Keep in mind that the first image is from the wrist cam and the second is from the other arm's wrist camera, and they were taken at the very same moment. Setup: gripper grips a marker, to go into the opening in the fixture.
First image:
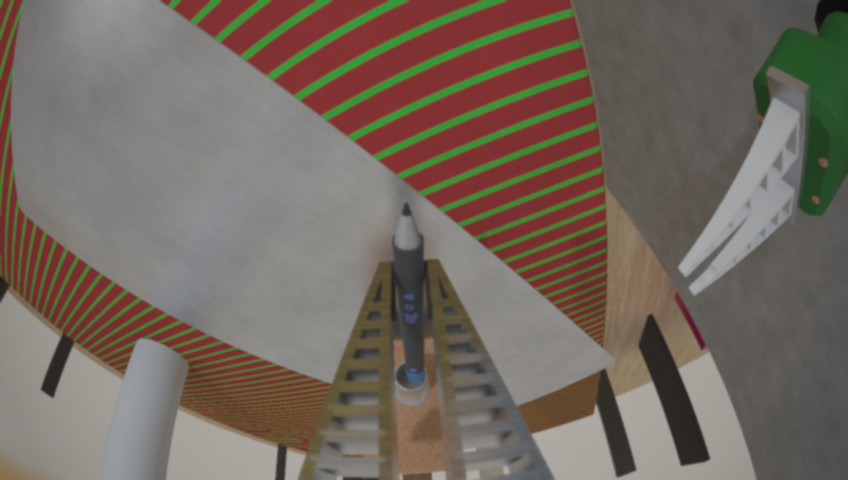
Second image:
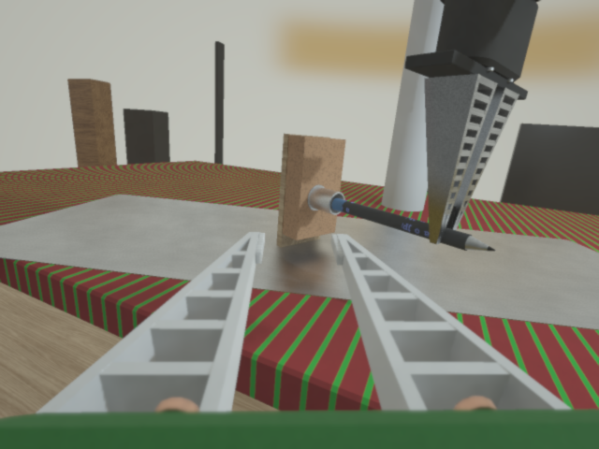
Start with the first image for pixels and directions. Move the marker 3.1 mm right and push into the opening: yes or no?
No. That move goes the wrong way. Move the marker 3.1 mm left. Then slide it straight in.
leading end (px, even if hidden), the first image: (415, 374)
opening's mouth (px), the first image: (410, 374)
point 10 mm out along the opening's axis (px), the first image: (410, 368)
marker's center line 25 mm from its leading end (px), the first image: (414, 358)
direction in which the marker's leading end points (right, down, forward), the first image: [0.00, 0.72, 0.69]
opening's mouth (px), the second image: (337, 203)
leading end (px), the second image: (335, 203)
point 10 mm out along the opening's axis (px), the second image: (345, 206)
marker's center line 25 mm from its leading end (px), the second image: (356, 210)
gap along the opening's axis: 0.2 mm
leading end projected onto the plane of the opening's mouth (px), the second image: (335, 203)
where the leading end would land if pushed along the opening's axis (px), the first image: (415, 374)

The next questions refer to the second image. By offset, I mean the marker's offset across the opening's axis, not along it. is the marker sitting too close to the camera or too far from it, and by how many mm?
too close to the camera, 3.0 mm

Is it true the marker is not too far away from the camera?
Yes
